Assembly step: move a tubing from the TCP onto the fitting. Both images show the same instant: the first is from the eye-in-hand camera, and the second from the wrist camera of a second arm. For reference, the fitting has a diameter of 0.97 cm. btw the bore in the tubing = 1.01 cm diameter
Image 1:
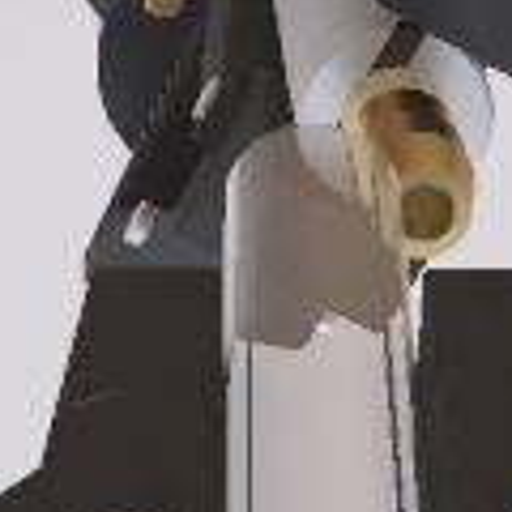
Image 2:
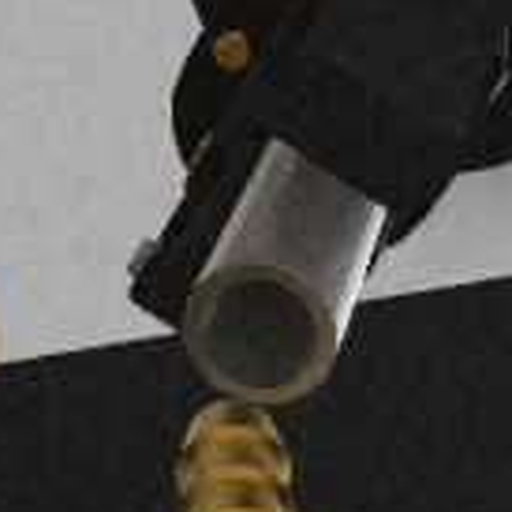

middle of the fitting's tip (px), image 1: x=424, y=213
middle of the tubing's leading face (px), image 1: x=312, y=194
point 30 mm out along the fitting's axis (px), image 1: x=473, y=373
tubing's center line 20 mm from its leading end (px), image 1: x=319, y=356
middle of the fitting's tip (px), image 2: x=231, y=436
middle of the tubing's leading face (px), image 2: x=259, y=335
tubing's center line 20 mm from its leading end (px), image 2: x=299, y=242
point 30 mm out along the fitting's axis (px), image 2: x=222, y=265
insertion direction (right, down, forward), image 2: [0.02, 0.63, -0.78]
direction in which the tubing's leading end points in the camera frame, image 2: [-0.20, 0.55, -0.81]
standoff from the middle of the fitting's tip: 2.0 mm
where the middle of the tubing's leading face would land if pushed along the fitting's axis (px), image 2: x=260, y=347
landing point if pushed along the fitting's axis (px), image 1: x=311, y=186
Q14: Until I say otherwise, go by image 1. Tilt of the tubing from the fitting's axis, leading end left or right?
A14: right
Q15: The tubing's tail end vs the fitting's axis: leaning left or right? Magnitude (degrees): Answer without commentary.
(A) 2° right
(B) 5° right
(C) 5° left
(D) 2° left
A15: C
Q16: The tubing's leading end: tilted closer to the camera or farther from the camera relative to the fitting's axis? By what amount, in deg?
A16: 13° closer
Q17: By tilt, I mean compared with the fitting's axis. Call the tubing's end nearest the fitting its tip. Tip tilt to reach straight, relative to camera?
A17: 13° away from the camera.
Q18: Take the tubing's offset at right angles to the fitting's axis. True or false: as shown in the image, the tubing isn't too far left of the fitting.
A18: False
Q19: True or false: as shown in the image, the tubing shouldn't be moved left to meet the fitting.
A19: True
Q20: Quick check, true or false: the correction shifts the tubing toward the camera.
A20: False
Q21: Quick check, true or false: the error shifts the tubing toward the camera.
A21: True
